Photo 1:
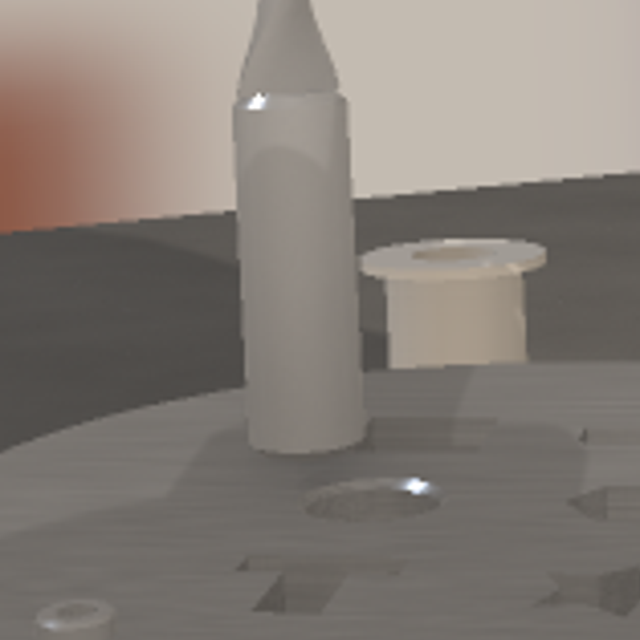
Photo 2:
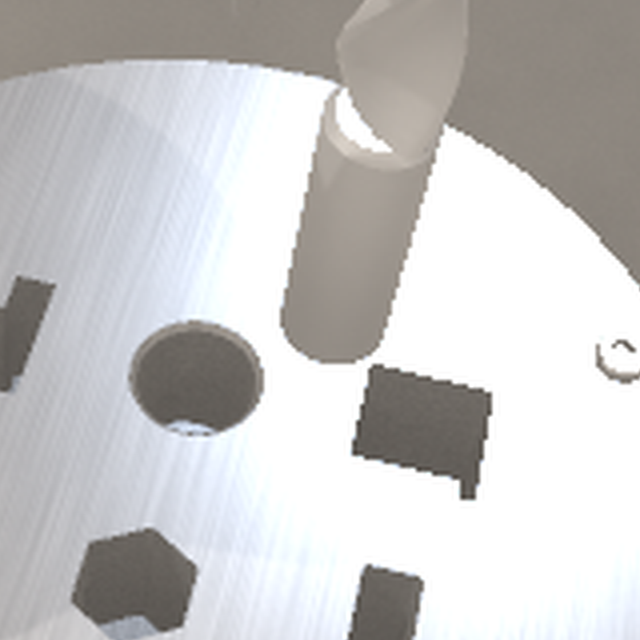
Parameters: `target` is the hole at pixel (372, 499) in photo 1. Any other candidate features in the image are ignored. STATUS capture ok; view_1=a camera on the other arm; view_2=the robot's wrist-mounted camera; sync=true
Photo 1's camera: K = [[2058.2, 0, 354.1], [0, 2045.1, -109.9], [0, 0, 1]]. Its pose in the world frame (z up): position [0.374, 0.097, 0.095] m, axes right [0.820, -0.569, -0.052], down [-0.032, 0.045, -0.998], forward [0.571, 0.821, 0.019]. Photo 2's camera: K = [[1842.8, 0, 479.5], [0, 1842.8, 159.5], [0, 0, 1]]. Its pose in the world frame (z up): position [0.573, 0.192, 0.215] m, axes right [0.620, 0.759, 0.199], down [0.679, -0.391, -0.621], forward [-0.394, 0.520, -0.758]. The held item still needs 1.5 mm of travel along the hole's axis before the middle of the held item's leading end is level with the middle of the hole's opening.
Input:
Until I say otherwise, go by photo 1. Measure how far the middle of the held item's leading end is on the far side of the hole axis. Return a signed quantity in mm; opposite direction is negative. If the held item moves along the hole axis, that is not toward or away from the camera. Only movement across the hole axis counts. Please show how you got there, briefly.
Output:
Photo 1: bottom at (307, 449), hole at (372, 499)
Photo 2: bottom at (332, 326), hole at (197, 377)
Let g be the gap along the axis, d the offset away from photo 1's camera, and s the offset to the right in photo 1
s ≈ -6.3 mm
In photo 1 it looks 5.4 mm out along the axis: 0.96 g + 0.27 d = 5.4
In photo 2 it looks 14.2 mm across the axis (right is positive): 0.99 d + 0.13 s = 14.2
Solving: g = 1.4 mm, d = 15.2 mm
=> 15.2
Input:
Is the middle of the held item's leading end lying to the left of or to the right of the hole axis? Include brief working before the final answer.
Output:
Bottom at (307, 449), hole at (372, 499)
Gap along the axis ≈ 1.5 mm
Pushed straight in, it lands at (308, 463)
Its miss has a component of 62.0 px left
Scale that way ≈ 9.8 px/mm
Offset = 62.0 / 9.8 = 6.3 mm
=> Left
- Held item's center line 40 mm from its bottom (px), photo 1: (288, 73)
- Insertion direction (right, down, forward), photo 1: [0.05, 1.00, -0.02]
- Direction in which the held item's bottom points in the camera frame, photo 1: [0.05, 1.00, -0.02]
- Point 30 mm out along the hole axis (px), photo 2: (222, 215)
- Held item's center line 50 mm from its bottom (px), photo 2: (405, 31)
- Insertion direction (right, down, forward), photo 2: [-0.20, 0.62, 0.76]
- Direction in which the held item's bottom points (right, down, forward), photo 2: [-0.20, 0.62, 0.76]
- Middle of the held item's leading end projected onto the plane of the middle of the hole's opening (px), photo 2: (330, 333)
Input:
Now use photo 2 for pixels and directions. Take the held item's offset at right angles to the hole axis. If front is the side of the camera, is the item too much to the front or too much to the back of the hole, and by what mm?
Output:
Too much to the back, 9.1 mm.
